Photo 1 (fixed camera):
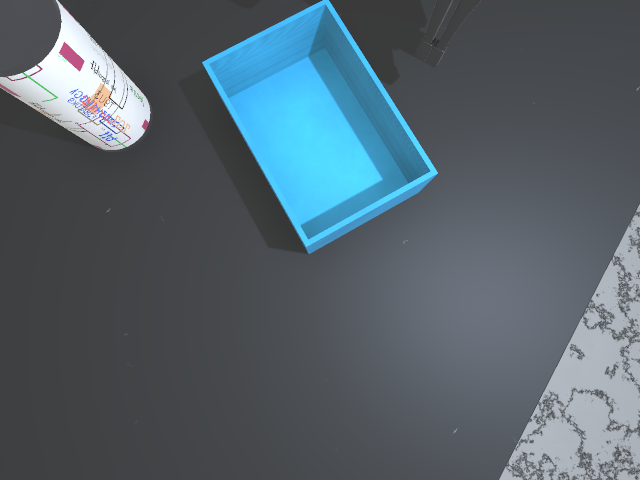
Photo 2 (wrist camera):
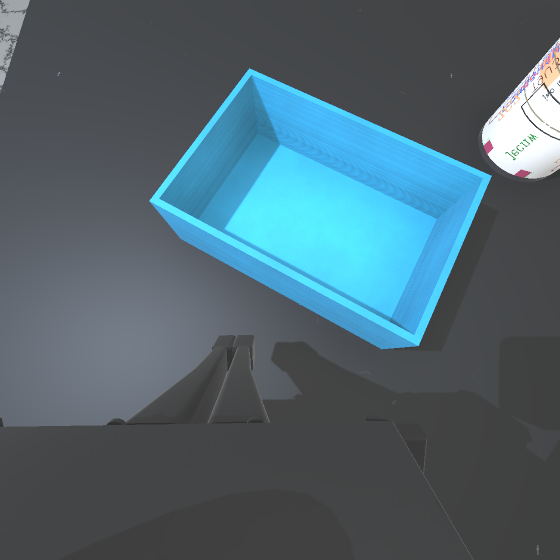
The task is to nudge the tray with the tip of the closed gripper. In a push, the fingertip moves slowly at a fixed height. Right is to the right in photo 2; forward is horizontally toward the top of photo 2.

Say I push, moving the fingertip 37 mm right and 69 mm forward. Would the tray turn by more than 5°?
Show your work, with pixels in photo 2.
The push goes from (236, 346) to (303, 226).
In photo 2, it goes mostly up.
The center of mass is at (315, 216). Projected to the push's height, it's at (320, 195).
The push's line passes through the center of mass.
Pushing up, through the center of mass, slides it with almost no turn.
Answer: No

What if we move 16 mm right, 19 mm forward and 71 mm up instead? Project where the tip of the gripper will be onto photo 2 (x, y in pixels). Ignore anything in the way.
(258, 276)

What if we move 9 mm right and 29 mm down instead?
(257, 348)

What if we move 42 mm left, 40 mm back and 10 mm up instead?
(138, 435)

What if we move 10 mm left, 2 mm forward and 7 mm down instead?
(219, 343)

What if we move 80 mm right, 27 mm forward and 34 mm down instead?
(365, 307)

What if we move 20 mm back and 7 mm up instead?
(232, 388)

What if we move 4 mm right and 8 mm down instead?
(246, 347)

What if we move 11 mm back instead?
(235, 369)
